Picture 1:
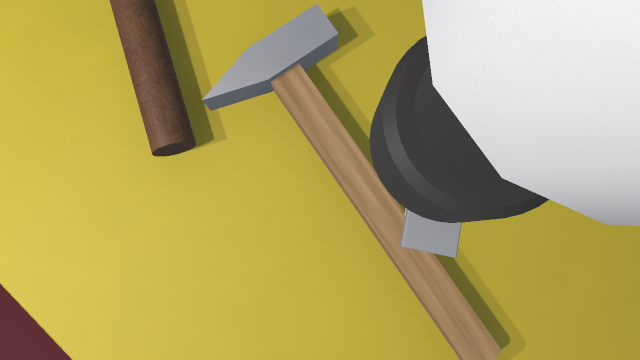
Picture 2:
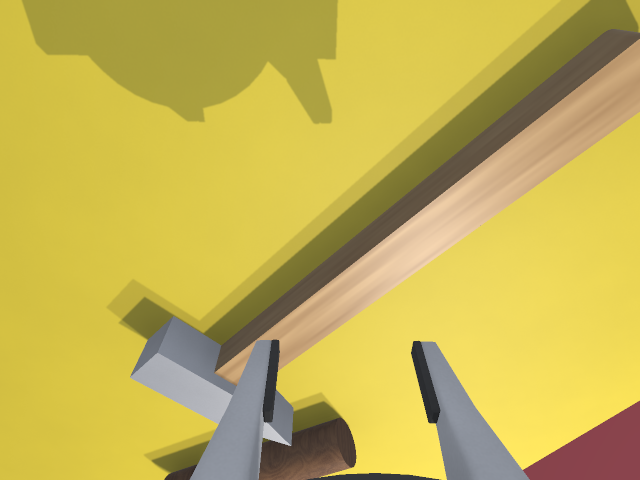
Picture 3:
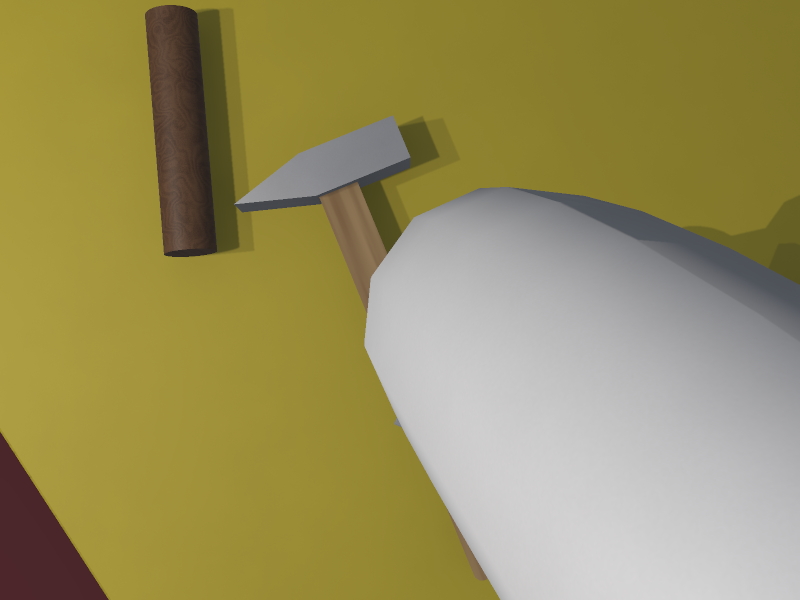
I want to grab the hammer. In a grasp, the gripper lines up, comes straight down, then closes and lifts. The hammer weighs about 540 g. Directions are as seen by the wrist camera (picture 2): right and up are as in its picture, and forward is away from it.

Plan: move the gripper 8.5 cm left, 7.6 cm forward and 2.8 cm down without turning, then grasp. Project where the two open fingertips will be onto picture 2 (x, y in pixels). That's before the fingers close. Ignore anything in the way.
[126, 361] and [209, 361]

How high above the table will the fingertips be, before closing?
3.1 cm

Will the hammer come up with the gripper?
No.
